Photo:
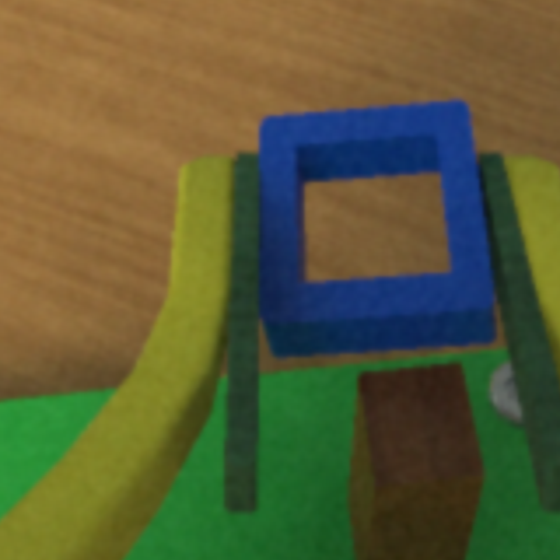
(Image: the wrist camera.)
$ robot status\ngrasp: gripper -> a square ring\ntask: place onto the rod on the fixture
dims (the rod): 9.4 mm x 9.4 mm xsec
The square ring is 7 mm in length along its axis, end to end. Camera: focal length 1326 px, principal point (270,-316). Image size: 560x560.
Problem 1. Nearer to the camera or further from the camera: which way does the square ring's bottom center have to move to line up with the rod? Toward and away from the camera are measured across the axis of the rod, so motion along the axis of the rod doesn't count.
nearer

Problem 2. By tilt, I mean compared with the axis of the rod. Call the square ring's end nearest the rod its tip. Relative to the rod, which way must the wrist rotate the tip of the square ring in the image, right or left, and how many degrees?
Left, 8 degrees

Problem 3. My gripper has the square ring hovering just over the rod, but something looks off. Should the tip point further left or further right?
Further left.

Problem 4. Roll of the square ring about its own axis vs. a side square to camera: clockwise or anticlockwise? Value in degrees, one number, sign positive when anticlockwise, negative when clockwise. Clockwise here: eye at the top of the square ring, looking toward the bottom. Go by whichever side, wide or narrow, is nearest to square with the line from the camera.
-6

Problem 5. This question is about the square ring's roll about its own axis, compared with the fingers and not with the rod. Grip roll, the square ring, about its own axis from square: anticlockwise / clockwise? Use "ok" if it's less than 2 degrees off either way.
ok

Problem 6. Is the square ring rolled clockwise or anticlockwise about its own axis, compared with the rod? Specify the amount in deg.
clockwise, 6 degrees

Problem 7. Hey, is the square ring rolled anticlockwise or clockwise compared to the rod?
clockwise

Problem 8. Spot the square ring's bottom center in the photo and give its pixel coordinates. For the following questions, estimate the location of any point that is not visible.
(376,243)

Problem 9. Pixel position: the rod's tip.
(420,422)

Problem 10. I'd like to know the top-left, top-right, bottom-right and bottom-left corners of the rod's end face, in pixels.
(358,372), (461,361), (485,474), (375,486)

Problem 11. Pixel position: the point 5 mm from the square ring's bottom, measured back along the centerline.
(371,215)

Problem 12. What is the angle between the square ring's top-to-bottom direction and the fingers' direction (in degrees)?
70 degrees

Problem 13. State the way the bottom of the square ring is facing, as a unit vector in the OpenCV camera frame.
[0.14, 0.77, 0.62]

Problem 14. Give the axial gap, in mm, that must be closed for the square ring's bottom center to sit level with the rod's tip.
1.7 mm

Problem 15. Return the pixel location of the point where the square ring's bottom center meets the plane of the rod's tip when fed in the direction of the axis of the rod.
(375,252)
